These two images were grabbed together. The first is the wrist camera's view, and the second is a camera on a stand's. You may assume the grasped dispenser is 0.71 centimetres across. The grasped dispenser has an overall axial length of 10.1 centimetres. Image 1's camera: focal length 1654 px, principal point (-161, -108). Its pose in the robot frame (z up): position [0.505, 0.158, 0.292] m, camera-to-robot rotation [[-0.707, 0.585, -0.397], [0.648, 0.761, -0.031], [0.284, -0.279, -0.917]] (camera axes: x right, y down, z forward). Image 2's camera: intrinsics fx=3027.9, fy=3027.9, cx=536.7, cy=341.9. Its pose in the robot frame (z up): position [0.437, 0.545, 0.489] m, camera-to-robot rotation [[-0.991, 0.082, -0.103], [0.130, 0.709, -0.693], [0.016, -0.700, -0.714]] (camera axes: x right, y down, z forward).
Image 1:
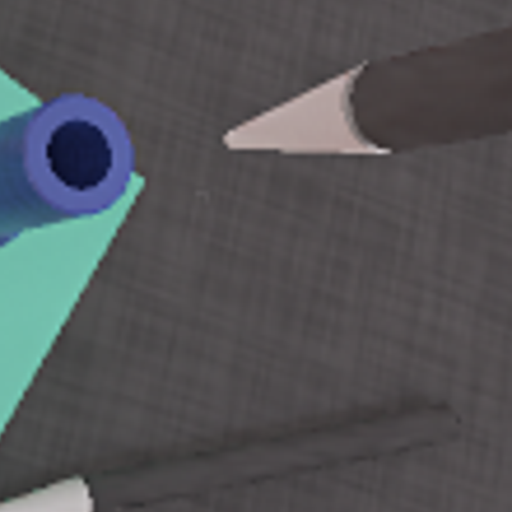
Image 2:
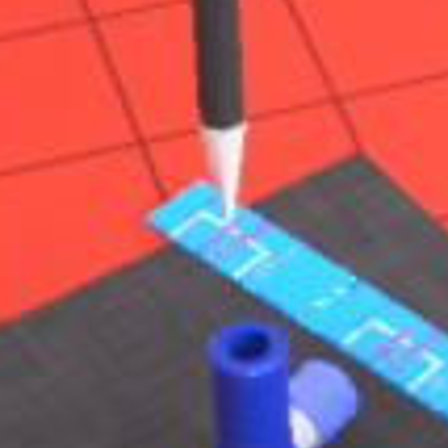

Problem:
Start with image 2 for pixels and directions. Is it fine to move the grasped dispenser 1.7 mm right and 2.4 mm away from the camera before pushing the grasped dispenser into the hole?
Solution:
No. Tilt the grasped dispenser's back end 2.6° away from the camera, pivoting on its tip. Then make that move, and push it straight in.
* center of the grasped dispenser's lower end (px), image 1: (231, 140)
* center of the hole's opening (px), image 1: (79, 154)
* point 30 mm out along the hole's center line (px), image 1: (218, 110)
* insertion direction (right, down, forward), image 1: [-0.28, 0.28, 0.92]
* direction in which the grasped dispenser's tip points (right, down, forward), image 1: [-0.32, 0.25, 0.91]
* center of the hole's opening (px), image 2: (248, 345)
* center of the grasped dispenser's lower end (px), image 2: (227, 217)
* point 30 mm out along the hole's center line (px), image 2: (238, 213)
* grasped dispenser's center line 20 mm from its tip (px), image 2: (222, 126)
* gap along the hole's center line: 31.4 mm
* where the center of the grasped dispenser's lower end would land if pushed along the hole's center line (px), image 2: (238, 356)
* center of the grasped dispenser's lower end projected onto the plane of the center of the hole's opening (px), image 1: (83, 182)

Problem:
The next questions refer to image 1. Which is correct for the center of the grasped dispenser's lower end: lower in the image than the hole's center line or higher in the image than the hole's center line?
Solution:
lower

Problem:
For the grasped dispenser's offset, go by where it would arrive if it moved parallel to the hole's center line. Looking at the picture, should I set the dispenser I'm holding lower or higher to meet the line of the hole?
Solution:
higher
